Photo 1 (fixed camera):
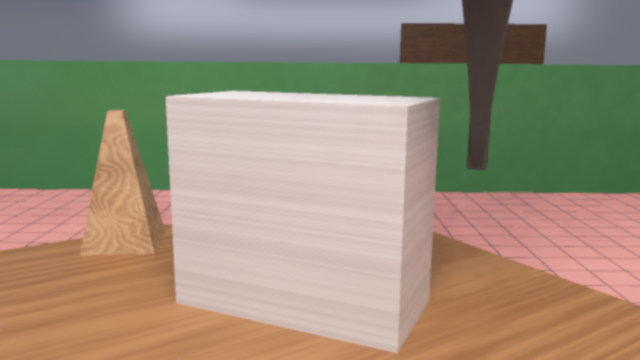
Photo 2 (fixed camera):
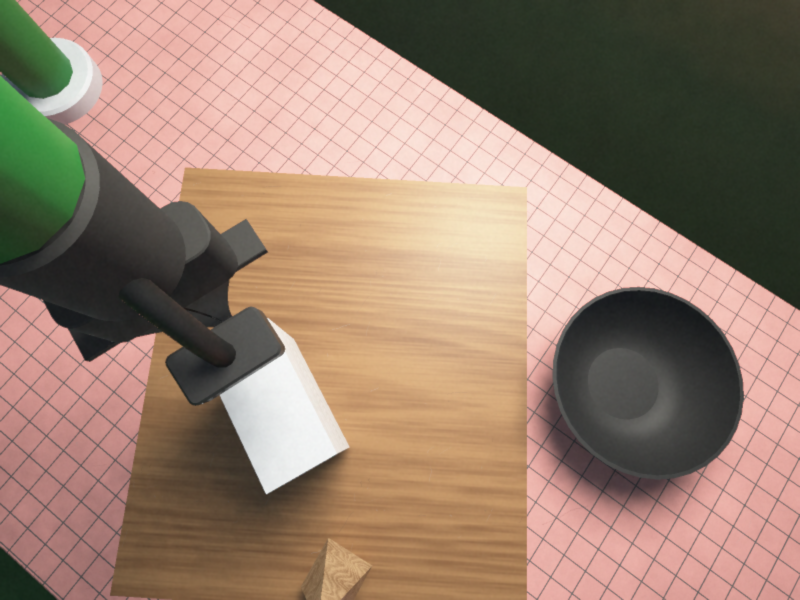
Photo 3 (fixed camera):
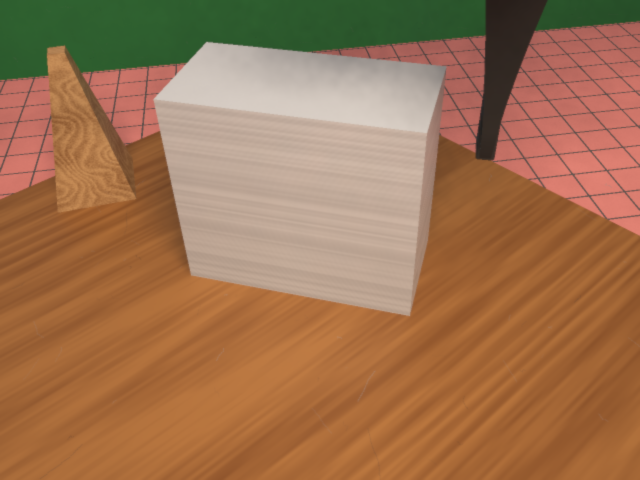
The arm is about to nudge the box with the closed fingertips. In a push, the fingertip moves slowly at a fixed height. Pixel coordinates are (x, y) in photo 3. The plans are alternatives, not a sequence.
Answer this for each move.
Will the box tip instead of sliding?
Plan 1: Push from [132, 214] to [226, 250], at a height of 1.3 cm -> No.
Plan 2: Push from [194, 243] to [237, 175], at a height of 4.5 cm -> No.
